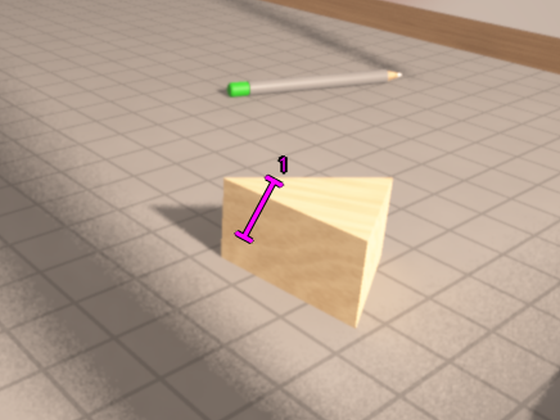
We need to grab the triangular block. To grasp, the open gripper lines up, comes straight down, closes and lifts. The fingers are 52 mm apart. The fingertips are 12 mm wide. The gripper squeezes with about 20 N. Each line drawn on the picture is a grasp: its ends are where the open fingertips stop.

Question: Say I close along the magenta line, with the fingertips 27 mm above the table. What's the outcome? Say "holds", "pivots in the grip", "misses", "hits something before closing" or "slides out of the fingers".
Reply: holds
